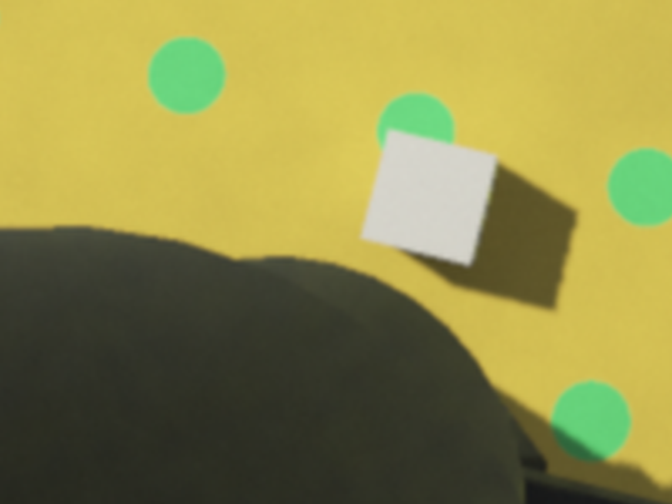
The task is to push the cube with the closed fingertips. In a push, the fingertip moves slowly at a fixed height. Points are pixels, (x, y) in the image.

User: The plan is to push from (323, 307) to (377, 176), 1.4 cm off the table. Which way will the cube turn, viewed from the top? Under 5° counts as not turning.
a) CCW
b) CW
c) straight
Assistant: b
